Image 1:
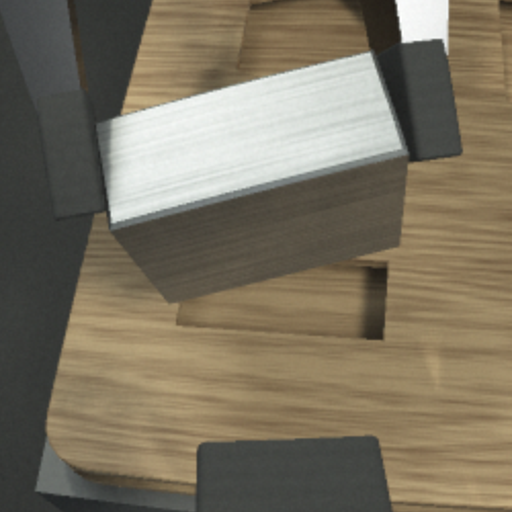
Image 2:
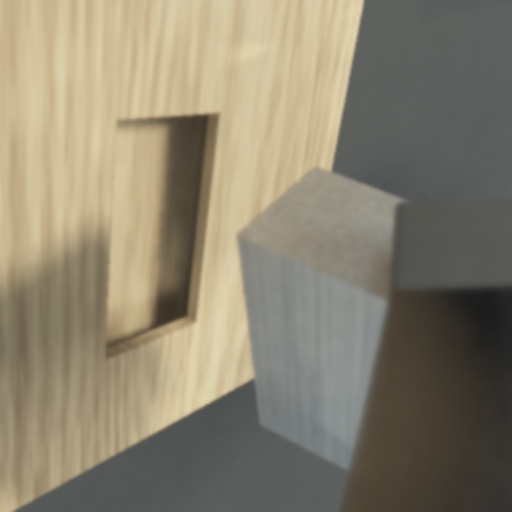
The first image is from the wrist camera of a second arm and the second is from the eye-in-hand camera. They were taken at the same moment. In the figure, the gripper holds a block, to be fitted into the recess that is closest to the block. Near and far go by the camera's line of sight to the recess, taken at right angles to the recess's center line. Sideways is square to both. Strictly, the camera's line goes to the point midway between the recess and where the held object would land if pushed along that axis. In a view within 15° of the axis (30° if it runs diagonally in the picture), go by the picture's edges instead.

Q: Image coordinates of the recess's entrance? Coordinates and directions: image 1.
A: (283, 293)

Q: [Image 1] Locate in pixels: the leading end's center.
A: (273, 232)

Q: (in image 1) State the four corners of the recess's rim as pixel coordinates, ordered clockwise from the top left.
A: (189, 249), (388, 261), (383, 340), (175, 325)

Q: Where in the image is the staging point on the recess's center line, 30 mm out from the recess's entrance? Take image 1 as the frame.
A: (272, 225)

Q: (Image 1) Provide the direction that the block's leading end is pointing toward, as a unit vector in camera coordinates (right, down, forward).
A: [0.13, 0.29, 0.95]

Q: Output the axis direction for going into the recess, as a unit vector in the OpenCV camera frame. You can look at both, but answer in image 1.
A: [0.11, 0.46, 0.88]

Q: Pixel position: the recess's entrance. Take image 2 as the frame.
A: (162, 236)

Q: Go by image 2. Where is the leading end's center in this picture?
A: (282, 303)

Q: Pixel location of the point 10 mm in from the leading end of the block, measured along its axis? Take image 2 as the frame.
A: (332, 326)

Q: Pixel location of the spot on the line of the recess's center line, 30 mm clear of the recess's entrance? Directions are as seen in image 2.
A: (273, 308)

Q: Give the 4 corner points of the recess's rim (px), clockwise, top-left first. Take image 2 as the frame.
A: (116, 119), (220, 112), (196, 323), (105, 360)

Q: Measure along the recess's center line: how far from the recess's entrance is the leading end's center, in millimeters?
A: 30 mm

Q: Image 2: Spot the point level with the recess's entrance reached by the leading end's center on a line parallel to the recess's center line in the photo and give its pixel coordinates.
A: (170, 232)

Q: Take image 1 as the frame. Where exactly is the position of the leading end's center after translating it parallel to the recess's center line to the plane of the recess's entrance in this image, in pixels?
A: (284, 300)

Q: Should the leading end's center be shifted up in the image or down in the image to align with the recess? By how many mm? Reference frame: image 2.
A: 1 mm down

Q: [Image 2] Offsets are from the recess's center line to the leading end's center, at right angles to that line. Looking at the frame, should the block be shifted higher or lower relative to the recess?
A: Lower

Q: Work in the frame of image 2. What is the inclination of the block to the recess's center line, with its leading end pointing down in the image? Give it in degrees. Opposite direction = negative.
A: +7

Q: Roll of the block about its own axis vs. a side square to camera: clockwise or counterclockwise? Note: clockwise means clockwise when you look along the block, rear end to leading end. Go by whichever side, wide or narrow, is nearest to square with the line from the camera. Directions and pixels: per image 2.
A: clockwise

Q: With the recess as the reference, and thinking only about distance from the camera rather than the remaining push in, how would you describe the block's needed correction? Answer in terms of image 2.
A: Closer to the camera

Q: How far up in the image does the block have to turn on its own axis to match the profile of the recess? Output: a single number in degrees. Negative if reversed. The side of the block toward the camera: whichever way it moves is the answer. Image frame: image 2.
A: +19

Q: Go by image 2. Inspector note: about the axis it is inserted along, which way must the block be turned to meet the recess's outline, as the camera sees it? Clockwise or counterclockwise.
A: clockwise

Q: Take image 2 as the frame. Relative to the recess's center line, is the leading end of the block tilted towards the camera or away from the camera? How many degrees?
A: 9° towards

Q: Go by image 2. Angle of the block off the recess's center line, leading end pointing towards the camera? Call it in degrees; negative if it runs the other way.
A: +9
